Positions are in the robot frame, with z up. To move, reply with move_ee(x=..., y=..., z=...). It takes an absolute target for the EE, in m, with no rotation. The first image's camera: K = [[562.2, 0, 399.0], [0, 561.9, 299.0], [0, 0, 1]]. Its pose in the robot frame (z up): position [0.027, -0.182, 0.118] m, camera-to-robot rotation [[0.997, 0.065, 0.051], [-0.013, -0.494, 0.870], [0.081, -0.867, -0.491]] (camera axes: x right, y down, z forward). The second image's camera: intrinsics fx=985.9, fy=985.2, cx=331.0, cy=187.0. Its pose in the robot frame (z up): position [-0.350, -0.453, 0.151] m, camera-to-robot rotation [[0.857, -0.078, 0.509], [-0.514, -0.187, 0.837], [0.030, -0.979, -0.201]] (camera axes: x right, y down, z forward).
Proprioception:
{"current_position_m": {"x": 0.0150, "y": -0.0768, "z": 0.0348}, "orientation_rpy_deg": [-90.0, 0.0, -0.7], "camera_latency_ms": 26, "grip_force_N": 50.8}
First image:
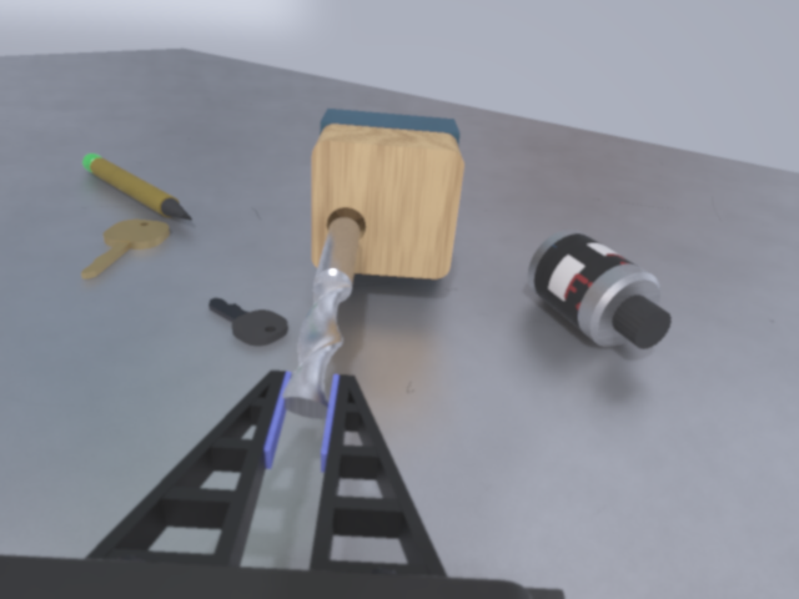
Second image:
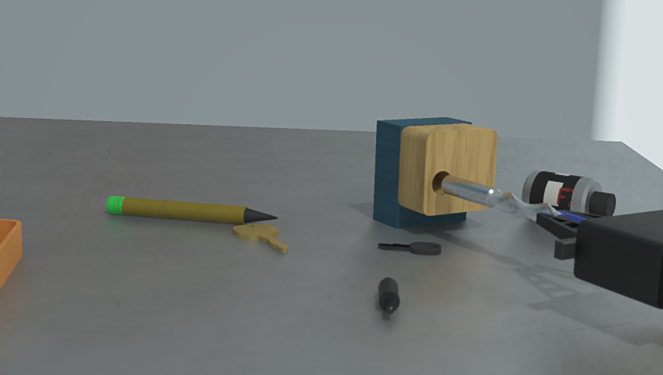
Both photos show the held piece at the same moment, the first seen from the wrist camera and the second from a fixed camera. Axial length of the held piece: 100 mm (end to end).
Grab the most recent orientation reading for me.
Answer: [-90.0, 0.0, -0.7]

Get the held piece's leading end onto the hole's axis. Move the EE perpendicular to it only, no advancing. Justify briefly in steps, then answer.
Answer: Now at {"x": 0.0150, "y": -0.0768, "z": 0.0348}
Move by {"x": 0.0001, "y": 0.0000, "z": -0.0005}
x: 0.0150 + 0.0001 = 0.0151
y: -0.0768 + 0.0000 = -0.0768
z: 0.0348 - 0.0005 = 0.0343
Final answer: move_ee(x=0.0151, y=-0.0768, z=0.0343)
